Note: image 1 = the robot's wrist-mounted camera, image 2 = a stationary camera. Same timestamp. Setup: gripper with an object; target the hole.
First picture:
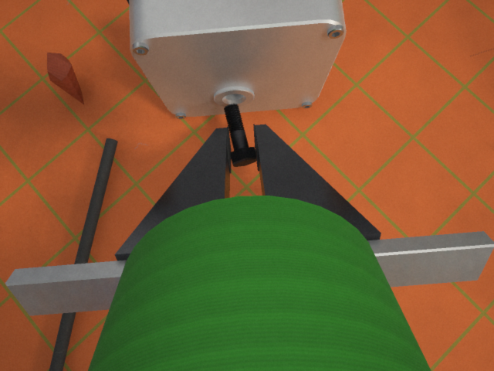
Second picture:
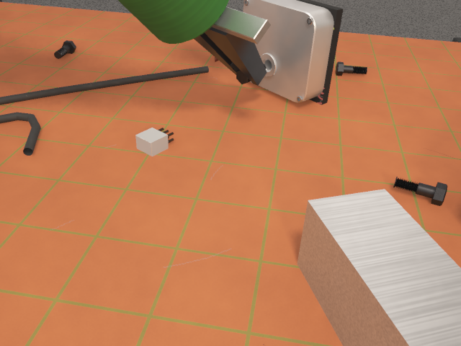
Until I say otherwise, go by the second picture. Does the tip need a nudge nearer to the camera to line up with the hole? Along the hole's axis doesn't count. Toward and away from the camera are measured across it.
yes

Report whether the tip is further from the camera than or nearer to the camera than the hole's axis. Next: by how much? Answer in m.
further, 0.0026 m

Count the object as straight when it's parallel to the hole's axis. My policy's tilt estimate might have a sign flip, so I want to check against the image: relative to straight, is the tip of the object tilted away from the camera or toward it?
The tip is tilted away from the camera.

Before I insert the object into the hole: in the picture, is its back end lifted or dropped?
Dropped

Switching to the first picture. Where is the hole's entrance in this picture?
[234, 99]

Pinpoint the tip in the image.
[231, 106]

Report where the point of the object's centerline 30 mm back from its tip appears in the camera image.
[244, 162]

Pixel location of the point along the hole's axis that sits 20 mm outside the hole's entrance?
[237, 136]

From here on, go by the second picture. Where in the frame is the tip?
[262, 67]

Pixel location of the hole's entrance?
[266, 65]

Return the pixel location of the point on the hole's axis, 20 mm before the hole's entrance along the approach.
[250, 70]

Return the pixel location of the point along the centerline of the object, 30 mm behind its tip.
[241, 76]

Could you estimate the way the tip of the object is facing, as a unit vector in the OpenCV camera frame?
[0.63, -0.42, 0.65]

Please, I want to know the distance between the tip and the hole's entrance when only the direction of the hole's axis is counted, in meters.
0.0032 m

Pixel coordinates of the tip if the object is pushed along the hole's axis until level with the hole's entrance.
[265, 66]

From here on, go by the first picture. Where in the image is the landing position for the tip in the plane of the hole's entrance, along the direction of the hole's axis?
[230, 101]

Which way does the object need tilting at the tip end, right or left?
Right

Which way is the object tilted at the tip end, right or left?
Left
